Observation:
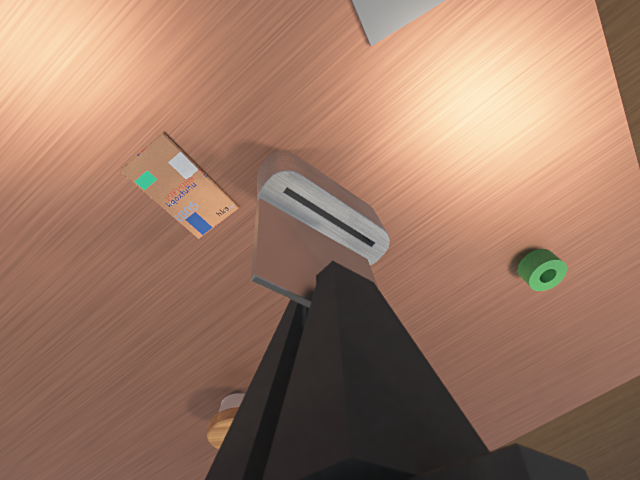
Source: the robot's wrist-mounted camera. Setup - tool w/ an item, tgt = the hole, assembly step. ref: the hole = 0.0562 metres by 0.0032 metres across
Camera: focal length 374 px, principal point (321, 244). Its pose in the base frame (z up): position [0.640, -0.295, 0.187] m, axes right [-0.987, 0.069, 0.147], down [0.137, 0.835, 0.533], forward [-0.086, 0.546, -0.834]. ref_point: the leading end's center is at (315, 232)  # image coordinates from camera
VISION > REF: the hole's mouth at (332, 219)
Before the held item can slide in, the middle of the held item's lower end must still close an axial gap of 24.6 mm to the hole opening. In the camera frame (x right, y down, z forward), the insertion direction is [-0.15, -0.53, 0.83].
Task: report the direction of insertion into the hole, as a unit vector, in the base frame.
[0.00, 0.00, -1.00]
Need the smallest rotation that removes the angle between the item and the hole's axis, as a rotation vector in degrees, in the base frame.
[0, -2, 0]
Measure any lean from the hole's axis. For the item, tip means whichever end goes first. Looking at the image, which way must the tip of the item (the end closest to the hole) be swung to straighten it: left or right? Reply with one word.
left
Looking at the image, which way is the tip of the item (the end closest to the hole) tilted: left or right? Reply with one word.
right
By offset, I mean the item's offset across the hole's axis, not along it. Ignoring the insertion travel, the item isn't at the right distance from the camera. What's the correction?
Move it farther from the camera.
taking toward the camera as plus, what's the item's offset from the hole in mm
+11 mm
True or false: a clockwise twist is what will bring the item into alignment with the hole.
True
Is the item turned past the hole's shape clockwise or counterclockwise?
counterclockwise
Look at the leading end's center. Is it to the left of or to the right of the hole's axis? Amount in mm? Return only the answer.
Left, 9 mm
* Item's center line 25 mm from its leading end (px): (322, 267)
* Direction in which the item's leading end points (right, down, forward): [-0.11, -0.53, 0.84]
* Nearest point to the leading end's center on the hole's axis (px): (341, 246)
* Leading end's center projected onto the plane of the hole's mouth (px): (308, 206)
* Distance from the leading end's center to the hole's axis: 14 mm
